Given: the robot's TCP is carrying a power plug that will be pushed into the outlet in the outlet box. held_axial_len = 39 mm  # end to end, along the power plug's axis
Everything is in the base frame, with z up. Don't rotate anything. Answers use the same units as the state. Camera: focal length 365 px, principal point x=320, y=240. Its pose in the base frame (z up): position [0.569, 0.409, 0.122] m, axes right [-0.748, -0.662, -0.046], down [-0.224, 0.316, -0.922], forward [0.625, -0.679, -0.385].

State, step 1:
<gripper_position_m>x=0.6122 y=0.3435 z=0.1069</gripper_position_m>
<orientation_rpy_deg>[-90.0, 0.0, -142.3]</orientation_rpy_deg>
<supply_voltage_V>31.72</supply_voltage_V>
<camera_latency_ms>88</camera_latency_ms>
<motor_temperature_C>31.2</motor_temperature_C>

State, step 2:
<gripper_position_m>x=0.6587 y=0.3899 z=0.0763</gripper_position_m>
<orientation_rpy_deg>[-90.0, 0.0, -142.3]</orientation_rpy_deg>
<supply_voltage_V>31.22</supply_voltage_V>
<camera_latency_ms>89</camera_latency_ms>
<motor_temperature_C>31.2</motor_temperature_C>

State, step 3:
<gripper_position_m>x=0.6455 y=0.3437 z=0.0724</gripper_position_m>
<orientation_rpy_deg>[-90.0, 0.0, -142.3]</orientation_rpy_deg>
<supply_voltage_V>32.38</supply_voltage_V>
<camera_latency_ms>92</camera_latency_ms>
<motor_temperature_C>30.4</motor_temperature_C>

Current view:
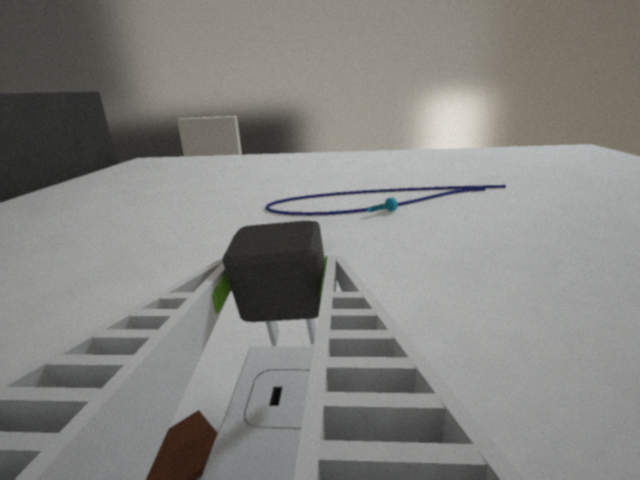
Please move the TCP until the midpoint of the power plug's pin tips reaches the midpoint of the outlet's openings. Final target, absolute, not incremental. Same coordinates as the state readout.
x=0.6395 y=0.3510 z=0.0570
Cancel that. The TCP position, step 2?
x=0.6587 y=0.3899 z=0.0763
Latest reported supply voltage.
32.38 V
